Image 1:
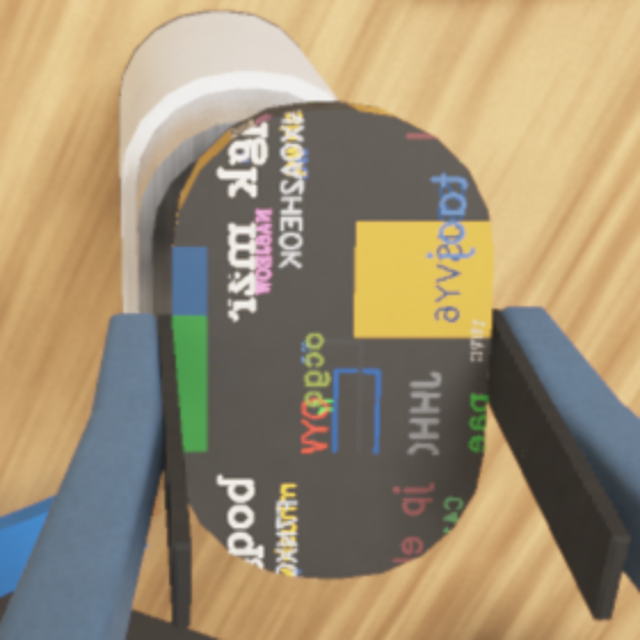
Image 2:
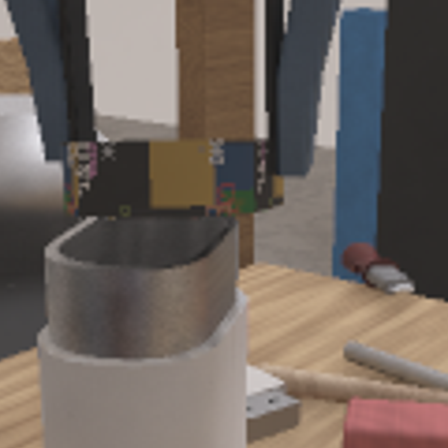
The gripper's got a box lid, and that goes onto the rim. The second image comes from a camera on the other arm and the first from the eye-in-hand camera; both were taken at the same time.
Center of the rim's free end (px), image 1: (256, 307)
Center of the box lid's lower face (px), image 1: (318, 323)
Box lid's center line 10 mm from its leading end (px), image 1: (326, 344)
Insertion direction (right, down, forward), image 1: [0.00, -0.34, 0.94]
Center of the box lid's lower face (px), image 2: (181, 208)
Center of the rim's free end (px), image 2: (147, 234)
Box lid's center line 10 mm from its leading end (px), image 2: (180, 159)
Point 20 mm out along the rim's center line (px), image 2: (144, 137)
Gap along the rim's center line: 5.8 mm
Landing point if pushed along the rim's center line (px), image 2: (182, 236)
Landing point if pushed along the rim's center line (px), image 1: (311, 305)

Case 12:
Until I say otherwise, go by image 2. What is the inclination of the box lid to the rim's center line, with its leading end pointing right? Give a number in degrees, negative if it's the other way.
1

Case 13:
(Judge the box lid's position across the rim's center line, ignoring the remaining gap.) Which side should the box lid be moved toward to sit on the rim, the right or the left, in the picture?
left

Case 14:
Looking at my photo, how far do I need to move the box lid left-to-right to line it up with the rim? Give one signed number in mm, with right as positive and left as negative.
-7.1 mm

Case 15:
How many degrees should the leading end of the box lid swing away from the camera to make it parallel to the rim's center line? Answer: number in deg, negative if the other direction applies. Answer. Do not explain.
10
